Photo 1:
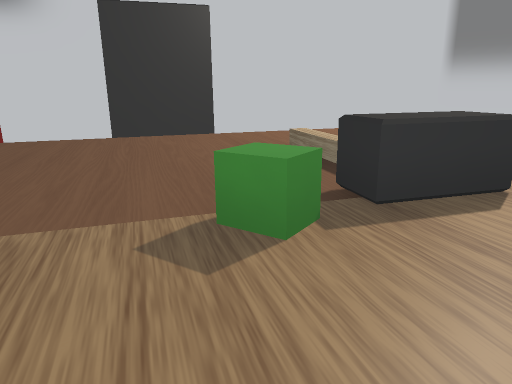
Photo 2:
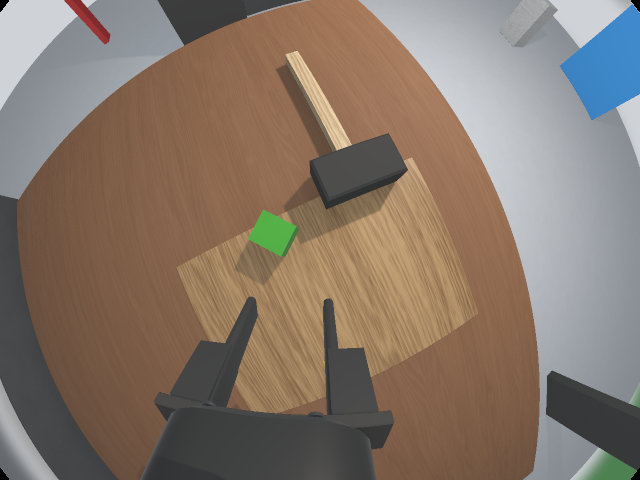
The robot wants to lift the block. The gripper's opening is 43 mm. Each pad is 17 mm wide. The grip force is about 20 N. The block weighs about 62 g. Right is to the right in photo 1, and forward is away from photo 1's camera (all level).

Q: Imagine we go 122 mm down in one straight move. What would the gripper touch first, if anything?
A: Nothing
